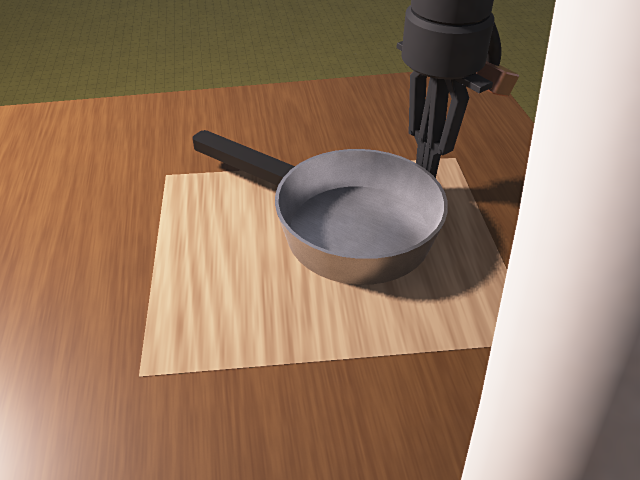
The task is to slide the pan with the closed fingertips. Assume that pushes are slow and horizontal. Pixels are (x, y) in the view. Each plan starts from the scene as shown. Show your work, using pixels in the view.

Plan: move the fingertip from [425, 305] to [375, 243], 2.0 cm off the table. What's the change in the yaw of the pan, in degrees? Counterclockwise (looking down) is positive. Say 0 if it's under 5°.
Center of mass: [351, 217]
Looking along the push, its line passes 0.1 cm left of the center of mass.
That leaves almost no lever to turn it.
Answer: 0

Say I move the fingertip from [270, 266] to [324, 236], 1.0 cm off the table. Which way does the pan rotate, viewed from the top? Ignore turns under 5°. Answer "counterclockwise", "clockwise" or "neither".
Center of mass: [351, 217]
Looking along the push, its line passes 0.1 cm right of the center of mass.
That leaves almost no lever to turn it.
Answer: neither

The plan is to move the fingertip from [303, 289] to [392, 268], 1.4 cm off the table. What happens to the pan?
Center of mass: [351, 217]
Looking along the push, its line passes 7.6 cm right of the center of mass.
Pushing on the right turns it counterclockwise.
Answer: It slides, and turns counterclockwise by about 35° (seen from above).

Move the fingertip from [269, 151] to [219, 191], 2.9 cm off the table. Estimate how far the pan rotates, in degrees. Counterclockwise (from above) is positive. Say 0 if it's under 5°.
Center of mass: [351, 217]
Looking along the push, its line passes 12.3 cm right of the center of mass.
Pushing on the right turns it counterclockwise.
Answer: 30
